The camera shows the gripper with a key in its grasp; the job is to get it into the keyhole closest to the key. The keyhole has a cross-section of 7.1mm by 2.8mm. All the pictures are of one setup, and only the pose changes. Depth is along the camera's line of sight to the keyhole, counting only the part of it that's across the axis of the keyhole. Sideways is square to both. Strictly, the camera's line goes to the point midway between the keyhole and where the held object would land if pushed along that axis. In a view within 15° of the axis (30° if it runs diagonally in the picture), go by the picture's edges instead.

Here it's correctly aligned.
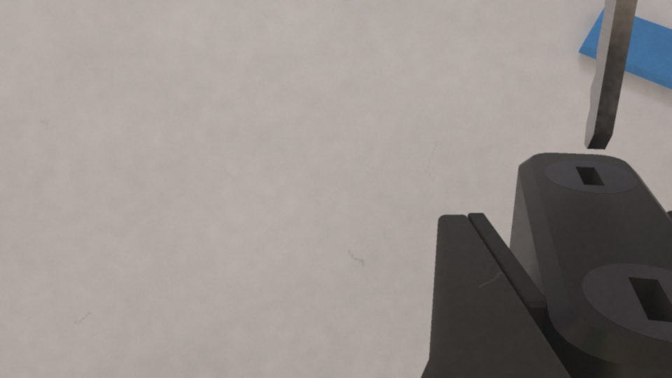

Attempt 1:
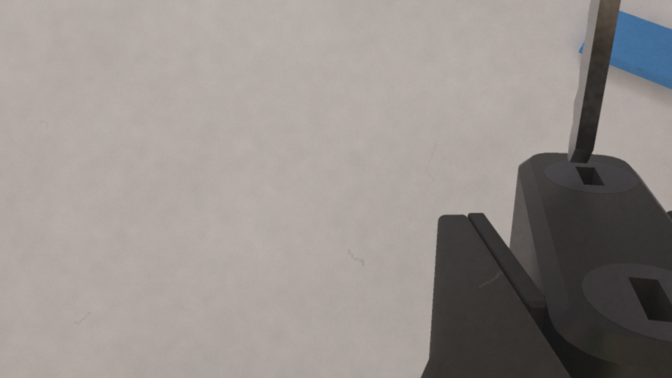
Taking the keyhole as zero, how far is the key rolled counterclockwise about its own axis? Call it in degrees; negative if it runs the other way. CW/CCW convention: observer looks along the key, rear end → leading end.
-0.9

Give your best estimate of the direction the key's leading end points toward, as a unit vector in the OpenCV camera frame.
[0.03, 0.91, 0.41]

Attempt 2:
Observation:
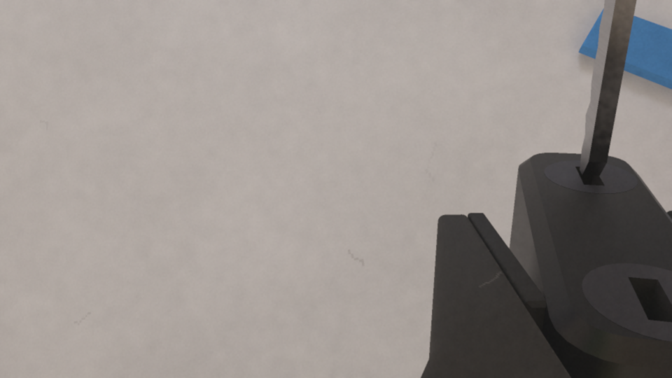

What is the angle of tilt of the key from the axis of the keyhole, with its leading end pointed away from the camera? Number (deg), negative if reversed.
0.0

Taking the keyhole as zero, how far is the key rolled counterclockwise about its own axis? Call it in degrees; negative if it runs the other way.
0.0

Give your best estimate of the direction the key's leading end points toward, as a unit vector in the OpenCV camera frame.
[0.04, 0.91, 0.41]

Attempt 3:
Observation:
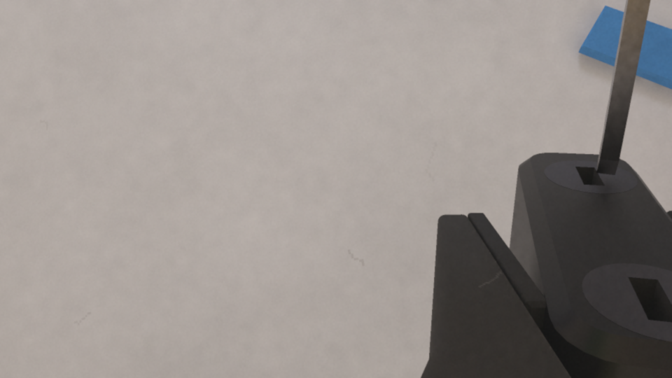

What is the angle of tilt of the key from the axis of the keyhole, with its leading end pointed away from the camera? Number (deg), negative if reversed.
0.0

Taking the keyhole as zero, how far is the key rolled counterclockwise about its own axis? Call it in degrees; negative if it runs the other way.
-12.0

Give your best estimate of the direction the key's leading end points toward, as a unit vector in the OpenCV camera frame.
[0.04, 0.91, 0.41]

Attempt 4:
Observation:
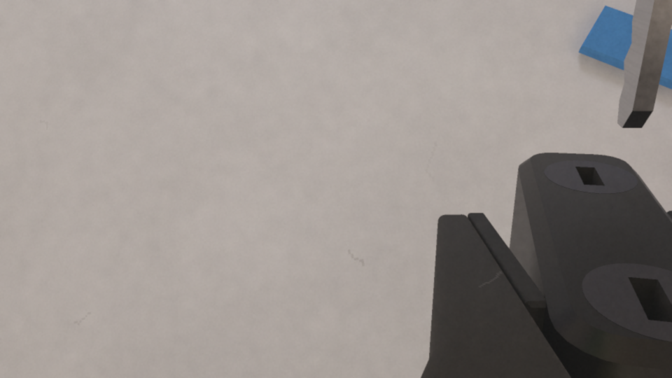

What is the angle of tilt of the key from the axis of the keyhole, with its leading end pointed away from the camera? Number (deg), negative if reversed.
0.0

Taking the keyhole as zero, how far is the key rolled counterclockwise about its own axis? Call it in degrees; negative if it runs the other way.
3.4

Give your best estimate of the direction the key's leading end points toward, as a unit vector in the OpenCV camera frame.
[0.04, 0.91, 0.41]

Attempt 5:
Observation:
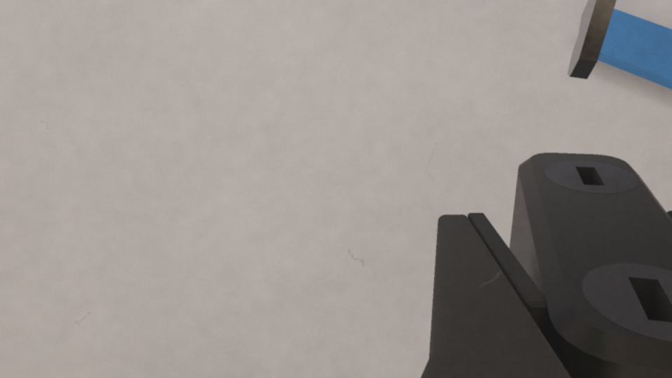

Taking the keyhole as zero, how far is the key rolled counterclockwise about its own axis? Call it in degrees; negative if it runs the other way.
0.0

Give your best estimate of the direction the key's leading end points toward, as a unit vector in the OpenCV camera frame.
[-0.09, 0.89, 0.44]
